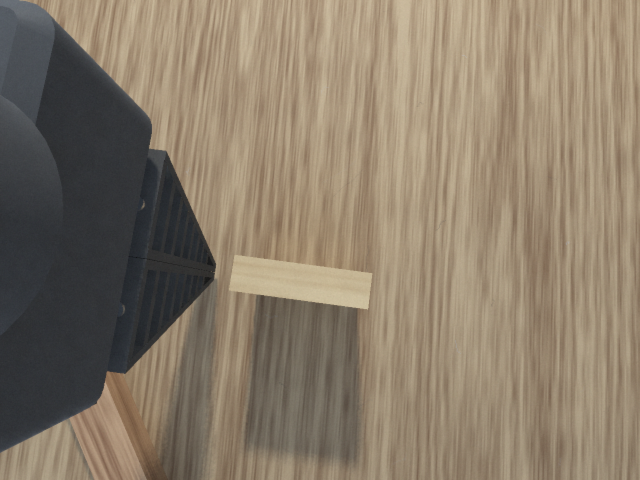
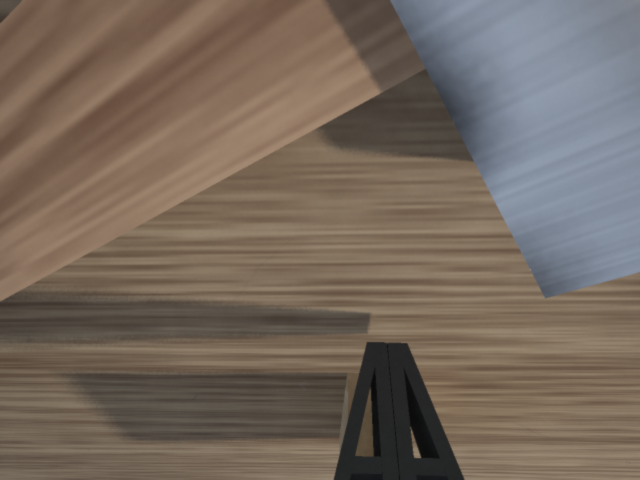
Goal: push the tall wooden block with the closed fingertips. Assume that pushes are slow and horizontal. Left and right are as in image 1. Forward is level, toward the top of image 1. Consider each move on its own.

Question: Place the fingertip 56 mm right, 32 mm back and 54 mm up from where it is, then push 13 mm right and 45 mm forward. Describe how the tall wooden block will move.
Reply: It starts to tip over.

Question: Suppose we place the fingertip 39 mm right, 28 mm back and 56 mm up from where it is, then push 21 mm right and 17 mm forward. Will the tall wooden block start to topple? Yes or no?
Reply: Yes

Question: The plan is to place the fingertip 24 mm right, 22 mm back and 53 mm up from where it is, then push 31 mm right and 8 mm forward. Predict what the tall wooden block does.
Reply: It starts to tip over.

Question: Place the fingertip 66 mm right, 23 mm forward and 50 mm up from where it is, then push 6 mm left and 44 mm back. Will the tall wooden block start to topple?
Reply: Yes

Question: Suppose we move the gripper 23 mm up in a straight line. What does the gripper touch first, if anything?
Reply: Nothing
